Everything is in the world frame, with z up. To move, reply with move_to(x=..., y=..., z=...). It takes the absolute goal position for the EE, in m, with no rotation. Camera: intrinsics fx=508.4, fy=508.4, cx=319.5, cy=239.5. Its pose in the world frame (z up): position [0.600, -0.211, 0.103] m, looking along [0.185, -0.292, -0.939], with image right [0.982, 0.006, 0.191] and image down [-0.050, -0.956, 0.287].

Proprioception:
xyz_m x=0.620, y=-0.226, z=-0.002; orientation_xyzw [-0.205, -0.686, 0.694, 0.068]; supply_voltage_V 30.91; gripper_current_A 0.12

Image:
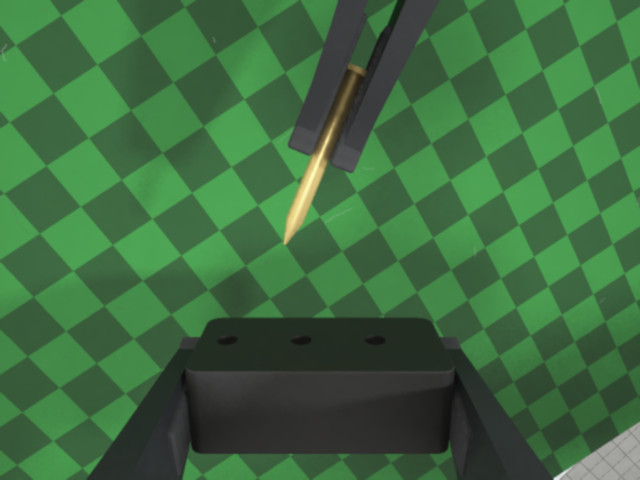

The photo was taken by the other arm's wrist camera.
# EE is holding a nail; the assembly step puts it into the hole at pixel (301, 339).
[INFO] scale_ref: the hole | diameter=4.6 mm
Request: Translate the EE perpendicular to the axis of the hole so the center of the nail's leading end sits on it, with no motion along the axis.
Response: move_to(x=0.622, y=-0.226, z=0.006)
